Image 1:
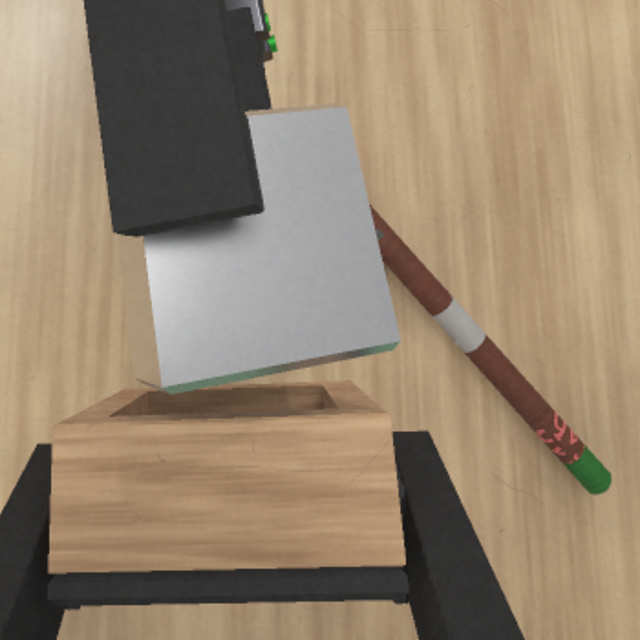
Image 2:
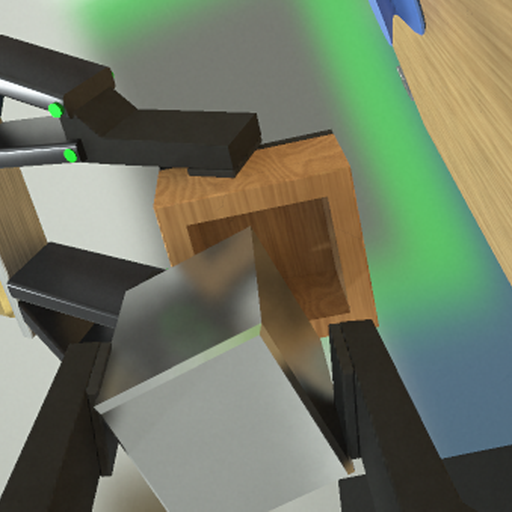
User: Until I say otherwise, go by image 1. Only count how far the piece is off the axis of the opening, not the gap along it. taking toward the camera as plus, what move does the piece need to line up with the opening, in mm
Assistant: -14.5 mm

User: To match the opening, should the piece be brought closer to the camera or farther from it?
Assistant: Farther

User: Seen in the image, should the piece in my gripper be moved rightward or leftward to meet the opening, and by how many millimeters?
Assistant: Leftward, 4.8 mm

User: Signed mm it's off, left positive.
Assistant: -4.8 mm

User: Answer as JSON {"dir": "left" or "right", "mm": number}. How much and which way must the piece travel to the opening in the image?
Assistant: {"dir": "left", "mm": 4.8}

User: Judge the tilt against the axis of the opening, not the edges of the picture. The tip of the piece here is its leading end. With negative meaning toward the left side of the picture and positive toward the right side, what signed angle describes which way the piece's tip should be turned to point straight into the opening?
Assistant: -6.9°

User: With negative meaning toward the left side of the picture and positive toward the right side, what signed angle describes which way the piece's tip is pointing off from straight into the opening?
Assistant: +6.9°

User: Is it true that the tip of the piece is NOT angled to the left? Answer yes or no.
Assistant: yes
